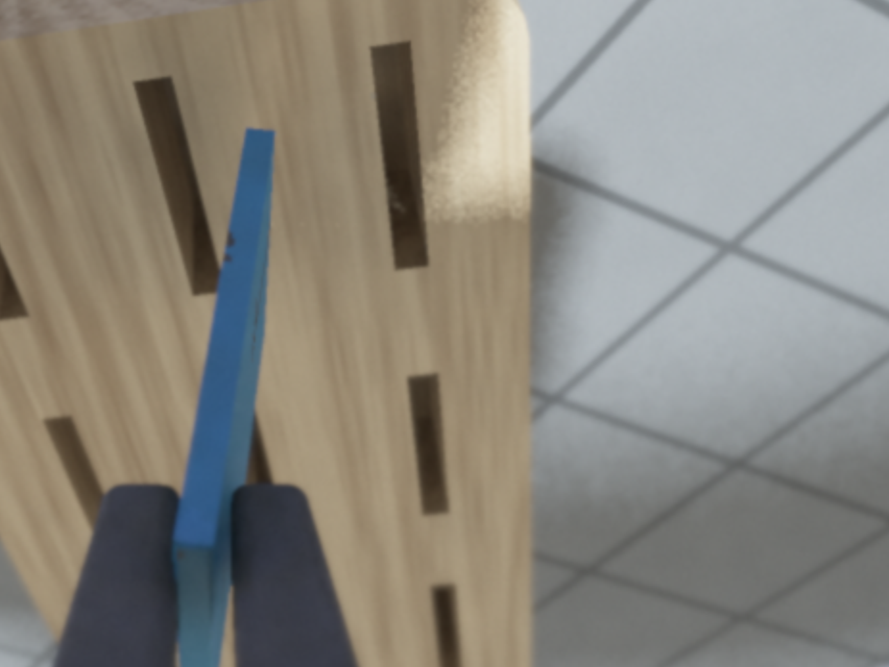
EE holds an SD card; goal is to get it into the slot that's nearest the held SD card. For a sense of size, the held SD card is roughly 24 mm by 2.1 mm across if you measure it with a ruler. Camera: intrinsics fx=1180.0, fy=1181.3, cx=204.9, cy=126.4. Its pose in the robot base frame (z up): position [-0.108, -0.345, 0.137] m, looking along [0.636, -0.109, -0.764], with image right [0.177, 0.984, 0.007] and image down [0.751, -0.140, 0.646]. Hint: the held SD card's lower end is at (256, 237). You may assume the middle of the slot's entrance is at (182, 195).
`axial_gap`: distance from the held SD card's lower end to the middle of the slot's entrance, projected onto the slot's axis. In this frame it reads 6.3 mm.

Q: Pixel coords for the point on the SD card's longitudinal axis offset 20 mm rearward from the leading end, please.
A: (222, 463)
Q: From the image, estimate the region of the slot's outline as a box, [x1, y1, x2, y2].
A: [132, 75, 226, 296]
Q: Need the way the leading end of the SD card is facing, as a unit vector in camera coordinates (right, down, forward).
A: [0.15, -0.68, 0.72]
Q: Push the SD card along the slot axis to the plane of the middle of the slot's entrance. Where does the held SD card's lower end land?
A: (253, 183)
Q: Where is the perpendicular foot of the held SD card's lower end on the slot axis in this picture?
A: (182, 249)
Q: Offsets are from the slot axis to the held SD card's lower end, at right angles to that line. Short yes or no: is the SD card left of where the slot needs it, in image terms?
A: No
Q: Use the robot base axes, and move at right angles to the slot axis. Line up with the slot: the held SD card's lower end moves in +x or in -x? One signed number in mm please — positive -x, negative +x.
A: 0
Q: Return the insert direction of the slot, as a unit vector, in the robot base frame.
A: [0.00, 0.00, -1.00]
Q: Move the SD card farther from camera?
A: Yes
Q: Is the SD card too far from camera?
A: No
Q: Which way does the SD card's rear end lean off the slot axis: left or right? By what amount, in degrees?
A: Left, 9°
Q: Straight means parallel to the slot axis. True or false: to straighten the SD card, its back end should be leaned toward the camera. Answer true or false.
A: true
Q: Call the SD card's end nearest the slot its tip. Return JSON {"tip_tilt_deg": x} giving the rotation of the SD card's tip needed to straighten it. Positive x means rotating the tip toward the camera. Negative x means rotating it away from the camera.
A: {"tip_tilt_deg": -3}
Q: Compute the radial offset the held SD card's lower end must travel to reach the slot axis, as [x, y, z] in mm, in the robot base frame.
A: [0.3, -6.0, 0.0]
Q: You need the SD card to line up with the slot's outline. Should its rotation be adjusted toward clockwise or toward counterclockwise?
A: It should be adjusted toward counterclockwise.
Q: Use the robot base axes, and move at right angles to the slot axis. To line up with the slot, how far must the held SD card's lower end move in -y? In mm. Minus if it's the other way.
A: 6
